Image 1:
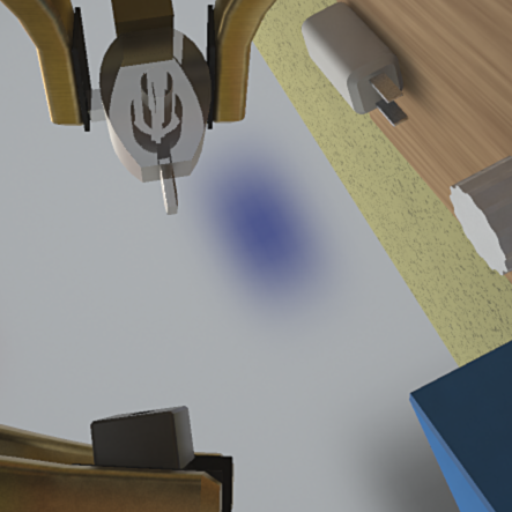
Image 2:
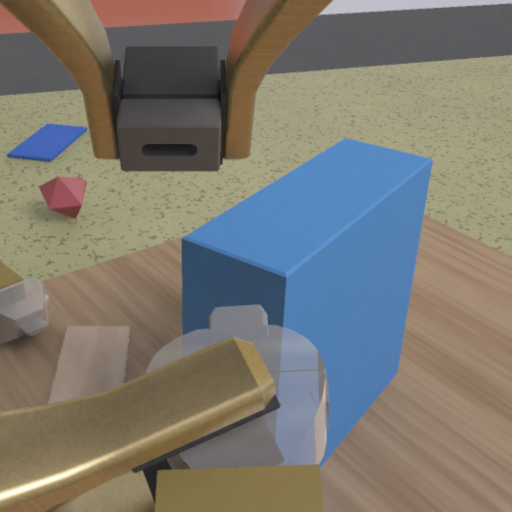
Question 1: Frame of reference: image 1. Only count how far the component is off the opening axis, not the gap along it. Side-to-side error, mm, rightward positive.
7.7 mm

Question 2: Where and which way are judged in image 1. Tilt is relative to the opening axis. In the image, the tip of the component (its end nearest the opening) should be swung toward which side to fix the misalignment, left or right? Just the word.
left

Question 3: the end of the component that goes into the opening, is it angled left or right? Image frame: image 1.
right

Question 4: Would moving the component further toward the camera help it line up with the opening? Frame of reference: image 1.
Yes

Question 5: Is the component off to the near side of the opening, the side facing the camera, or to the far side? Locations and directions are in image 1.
far
